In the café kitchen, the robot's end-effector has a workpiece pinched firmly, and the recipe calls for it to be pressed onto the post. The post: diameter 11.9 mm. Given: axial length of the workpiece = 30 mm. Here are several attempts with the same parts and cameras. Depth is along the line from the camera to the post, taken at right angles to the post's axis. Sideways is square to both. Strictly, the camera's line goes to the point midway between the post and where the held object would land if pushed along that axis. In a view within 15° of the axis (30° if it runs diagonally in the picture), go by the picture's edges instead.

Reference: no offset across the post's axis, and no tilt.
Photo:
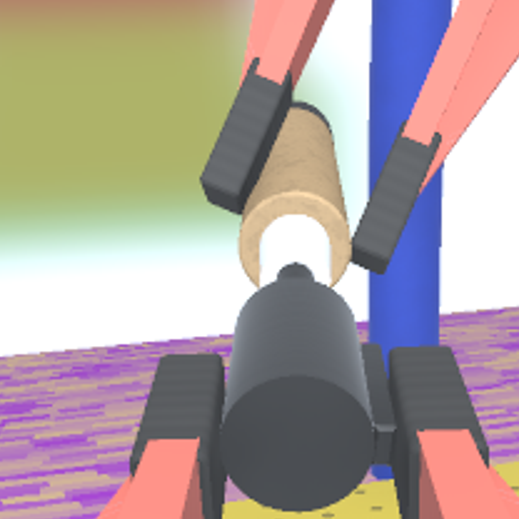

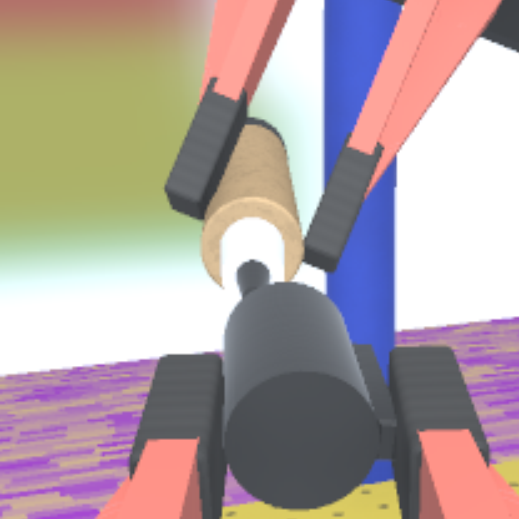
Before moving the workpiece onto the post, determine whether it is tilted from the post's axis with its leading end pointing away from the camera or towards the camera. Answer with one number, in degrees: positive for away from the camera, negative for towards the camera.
1

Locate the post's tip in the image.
(253, 297)

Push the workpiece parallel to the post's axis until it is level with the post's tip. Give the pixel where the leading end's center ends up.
(278, 277)

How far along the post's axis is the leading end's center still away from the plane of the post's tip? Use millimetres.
26.9 mm

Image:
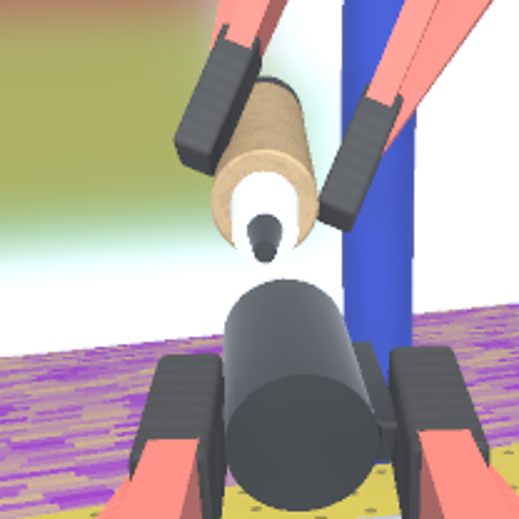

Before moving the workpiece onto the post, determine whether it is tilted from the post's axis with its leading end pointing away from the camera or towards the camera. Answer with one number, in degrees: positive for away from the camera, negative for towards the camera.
0

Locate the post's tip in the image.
(264, 251)

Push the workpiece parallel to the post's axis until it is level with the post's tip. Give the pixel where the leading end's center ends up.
(282, 281)

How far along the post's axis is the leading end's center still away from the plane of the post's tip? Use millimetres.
22.1 mm

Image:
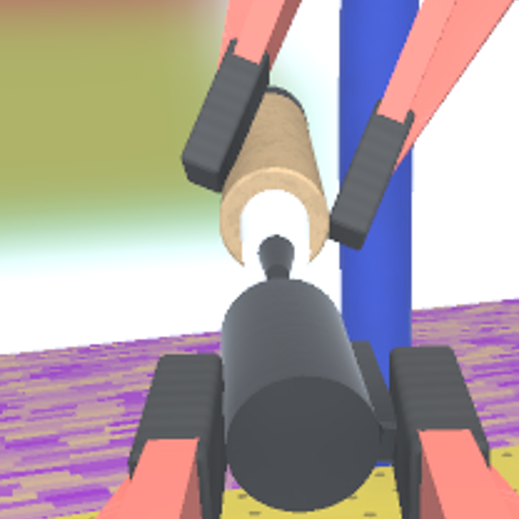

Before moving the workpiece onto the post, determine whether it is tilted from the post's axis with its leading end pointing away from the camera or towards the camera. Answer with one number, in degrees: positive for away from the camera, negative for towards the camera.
0

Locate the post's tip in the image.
(277, 275)

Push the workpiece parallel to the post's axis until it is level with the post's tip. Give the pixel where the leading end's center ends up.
(279, 290)

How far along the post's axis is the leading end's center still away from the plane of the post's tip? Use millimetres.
17.4 mm

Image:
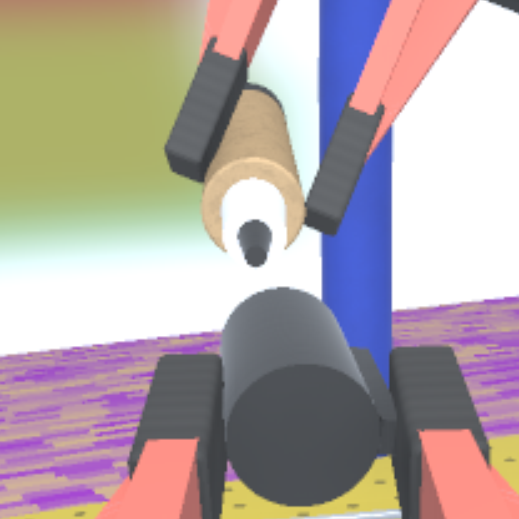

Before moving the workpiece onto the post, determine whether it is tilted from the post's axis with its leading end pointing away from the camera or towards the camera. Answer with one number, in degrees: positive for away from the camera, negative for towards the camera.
4

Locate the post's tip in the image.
(256, 256)

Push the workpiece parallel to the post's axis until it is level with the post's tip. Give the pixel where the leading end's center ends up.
(274, 276)

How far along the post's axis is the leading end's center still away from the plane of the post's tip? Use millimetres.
28.8 mm

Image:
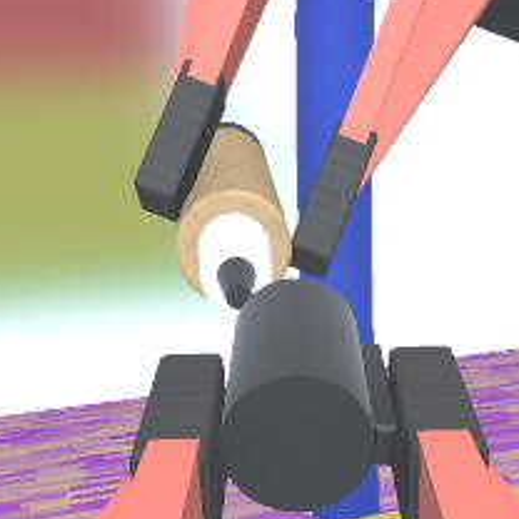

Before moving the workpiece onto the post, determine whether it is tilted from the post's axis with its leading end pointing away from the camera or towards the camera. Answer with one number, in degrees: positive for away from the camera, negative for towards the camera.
-3

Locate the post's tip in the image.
(238, 297)

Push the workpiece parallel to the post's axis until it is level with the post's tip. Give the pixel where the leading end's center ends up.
(291, 317)

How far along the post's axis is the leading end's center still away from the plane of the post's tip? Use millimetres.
7.9 mm

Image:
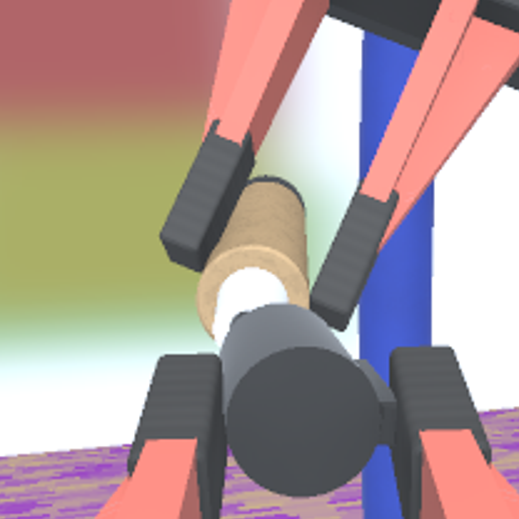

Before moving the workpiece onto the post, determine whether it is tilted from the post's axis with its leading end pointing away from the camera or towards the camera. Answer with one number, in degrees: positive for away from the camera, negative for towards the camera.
7

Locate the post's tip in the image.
(245, 350)

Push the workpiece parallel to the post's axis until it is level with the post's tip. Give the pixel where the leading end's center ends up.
(280, 347)

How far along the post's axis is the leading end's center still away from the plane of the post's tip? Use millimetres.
7.3 mm

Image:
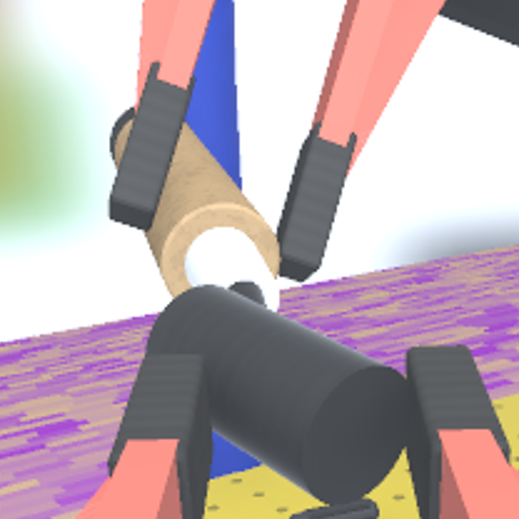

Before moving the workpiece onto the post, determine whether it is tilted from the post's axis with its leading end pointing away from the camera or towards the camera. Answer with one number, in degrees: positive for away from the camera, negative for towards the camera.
-11

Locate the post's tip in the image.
(260, 328)

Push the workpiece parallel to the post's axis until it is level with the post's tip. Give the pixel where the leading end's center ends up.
(193, 335)

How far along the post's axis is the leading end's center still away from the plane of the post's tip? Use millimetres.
3.5 mm
